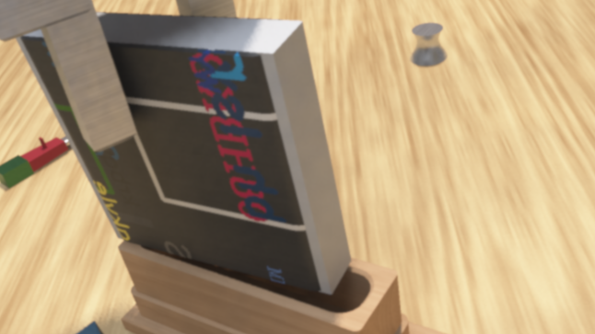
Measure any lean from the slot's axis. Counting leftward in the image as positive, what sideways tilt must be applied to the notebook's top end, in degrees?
-3°
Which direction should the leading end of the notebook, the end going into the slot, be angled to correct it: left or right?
left
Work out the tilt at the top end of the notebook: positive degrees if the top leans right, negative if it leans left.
-3°
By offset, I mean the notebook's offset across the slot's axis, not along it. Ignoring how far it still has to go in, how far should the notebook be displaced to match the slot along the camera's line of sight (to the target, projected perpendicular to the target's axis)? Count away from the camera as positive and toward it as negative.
-6.8 mm
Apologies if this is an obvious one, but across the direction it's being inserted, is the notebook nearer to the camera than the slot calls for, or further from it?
further
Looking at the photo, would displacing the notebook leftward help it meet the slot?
No
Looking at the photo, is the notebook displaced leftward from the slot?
Yes
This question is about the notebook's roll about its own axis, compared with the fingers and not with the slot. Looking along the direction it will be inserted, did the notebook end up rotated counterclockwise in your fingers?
Yes
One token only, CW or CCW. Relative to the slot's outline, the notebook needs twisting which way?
CW
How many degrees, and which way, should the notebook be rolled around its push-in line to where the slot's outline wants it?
3° clockwise.
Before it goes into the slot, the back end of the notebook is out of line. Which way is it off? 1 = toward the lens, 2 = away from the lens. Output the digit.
1
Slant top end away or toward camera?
away
